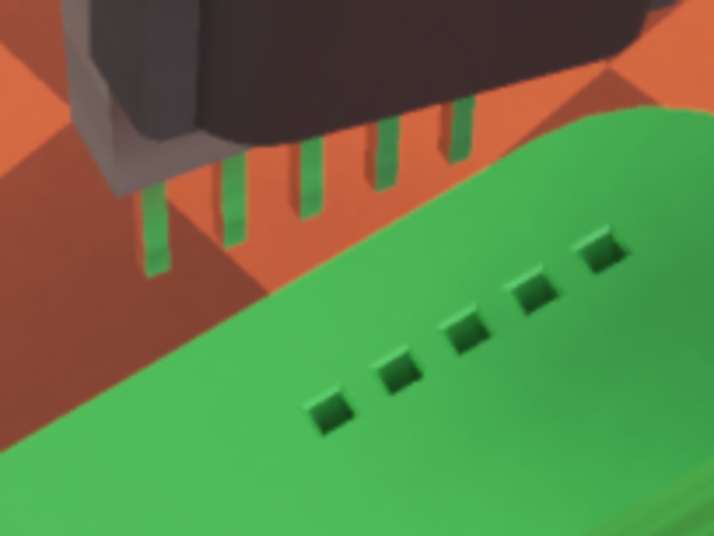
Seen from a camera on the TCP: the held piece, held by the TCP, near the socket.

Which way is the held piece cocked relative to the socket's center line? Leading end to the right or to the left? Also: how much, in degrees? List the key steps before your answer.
Leading end at [305, 208]
10 mm back along its center line: [308, 45]
If it were straight, that would be at [233, 57]
The difference has a component of 73.5 px to the right
At about 25.58 px/mm, that's 73.5 / 25.58 = 2.9 mm
Its tail end leans asin(2.9 / 10) = 17° that way, so its leading end points to the left
So: Left, 17 degrees
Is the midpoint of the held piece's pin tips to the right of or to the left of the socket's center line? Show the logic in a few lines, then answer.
Leading end at [305, 208], socket at [466, 330]
Gap along the axis ≈ 10.8 mm
Pushed straight in, it lands at [374, 351]
Its miss has a component of 91.5 px to the left
Scale that way ≈ 22.5 px/mm
Offset = 91.5 / 22.5 = 4.1 mm
So: Left
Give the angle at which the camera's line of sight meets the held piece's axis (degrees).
39 degrees
